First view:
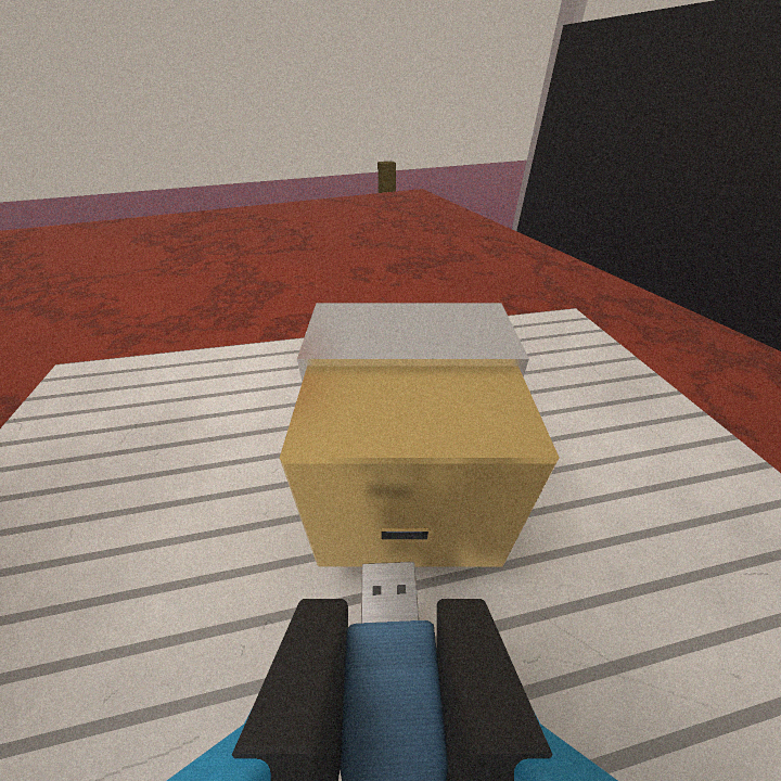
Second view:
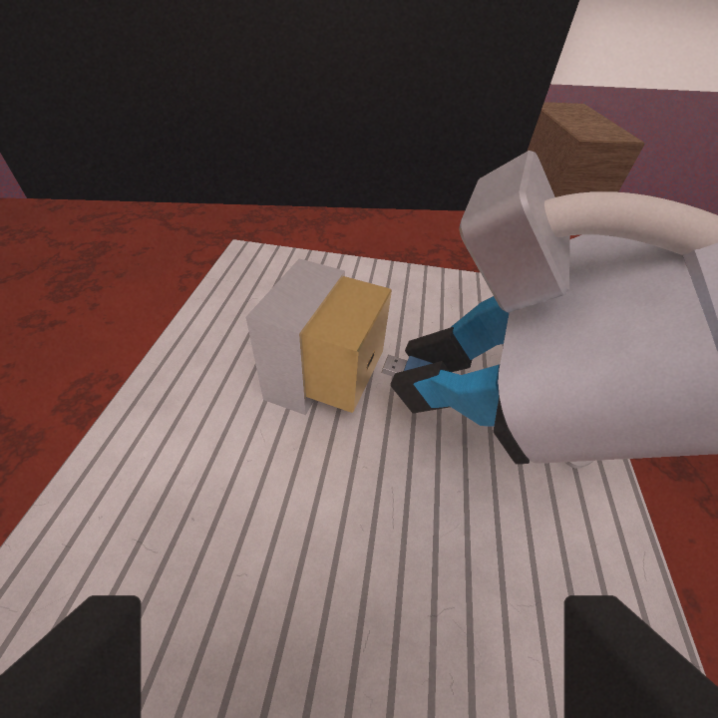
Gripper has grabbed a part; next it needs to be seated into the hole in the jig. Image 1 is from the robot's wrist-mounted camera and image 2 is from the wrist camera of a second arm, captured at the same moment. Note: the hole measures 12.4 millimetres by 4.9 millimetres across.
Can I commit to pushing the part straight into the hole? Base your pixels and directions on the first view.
No. Swing the part's back end 2 degrees left and 4 degrees closer to the camera, pivoting on its tip. Shift the part 4.1 mm right and 5.7 mm farther from the camera. Then push it straight in.
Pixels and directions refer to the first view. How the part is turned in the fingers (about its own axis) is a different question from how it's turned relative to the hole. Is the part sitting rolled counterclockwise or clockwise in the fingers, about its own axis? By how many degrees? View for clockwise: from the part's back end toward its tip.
0 degrees
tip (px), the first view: [388, 565]
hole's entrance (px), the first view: [404, 535]
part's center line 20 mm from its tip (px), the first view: [391, 676]
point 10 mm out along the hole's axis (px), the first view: [405, 575]
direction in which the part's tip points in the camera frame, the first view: [-0.04, -0.71, 0.70]
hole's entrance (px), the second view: [370, 360]
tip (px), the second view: [384, 363]
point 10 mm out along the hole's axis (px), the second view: [386, 365]
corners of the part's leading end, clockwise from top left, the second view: [388, 354], [386, 359], [381, 373], [382, 368]
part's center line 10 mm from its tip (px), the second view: [401, 368]
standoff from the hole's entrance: 9.8 mm
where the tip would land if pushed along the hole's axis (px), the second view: [369, 358]
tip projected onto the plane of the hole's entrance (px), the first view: [388, 525]
